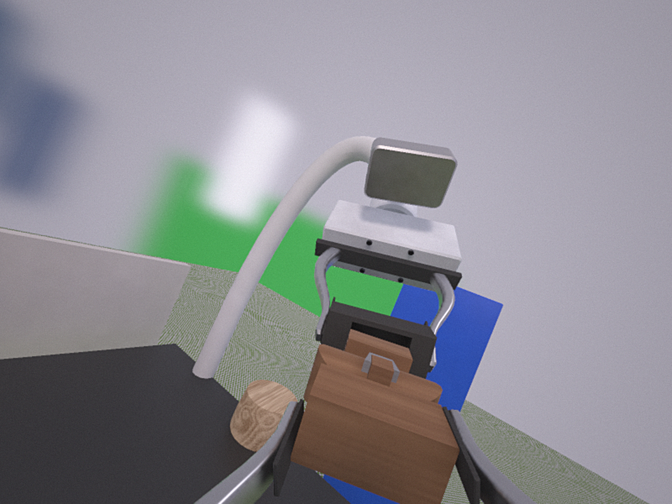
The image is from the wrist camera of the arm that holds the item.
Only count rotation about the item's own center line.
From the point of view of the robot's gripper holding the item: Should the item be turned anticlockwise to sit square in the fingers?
Yes
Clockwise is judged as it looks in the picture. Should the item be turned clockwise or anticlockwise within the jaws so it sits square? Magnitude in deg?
18° anticlockwise
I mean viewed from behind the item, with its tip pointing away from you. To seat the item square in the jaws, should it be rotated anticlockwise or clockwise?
Anticlockwise
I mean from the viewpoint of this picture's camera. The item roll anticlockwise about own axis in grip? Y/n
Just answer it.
No
